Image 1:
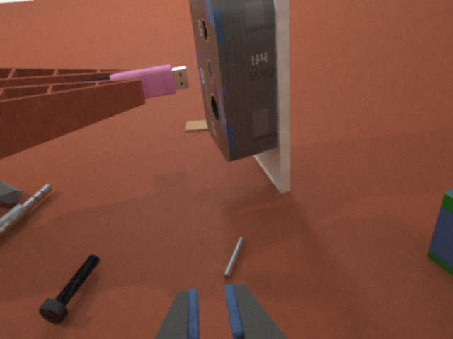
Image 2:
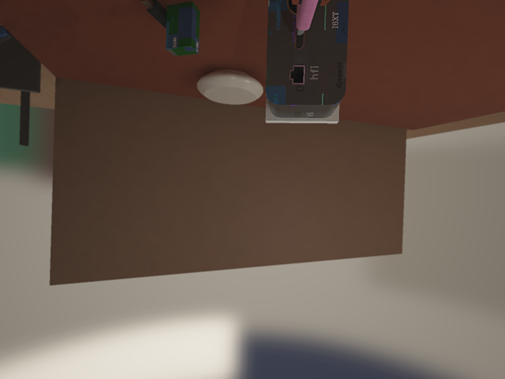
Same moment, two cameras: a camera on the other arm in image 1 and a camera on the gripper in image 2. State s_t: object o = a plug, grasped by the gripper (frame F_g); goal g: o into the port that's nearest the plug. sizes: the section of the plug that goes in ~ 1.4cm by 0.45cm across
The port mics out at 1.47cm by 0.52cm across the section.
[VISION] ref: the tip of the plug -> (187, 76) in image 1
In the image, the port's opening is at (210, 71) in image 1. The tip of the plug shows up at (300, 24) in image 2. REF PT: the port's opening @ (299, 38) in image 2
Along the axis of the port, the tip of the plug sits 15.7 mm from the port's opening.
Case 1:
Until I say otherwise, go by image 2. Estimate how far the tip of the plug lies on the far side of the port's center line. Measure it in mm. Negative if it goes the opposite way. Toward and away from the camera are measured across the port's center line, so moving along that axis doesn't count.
0.0
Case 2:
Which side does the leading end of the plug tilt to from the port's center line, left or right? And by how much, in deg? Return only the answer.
left, 6°
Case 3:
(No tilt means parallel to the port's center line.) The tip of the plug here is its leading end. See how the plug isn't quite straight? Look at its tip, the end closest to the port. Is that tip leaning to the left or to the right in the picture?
Left
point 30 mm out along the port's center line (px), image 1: (165, 81)
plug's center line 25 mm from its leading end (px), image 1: (148, 83)
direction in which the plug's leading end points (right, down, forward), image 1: [0.97, -0.20, 0.13]
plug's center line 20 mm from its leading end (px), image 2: (306, 4)
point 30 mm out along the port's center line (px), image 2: (302, 10)
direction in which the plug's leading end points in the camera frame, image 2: [0.00, -0.01, 1.00]
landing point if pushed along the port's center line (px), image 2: (299, 38)
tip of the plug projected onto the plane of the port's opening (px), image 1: (210, 71)
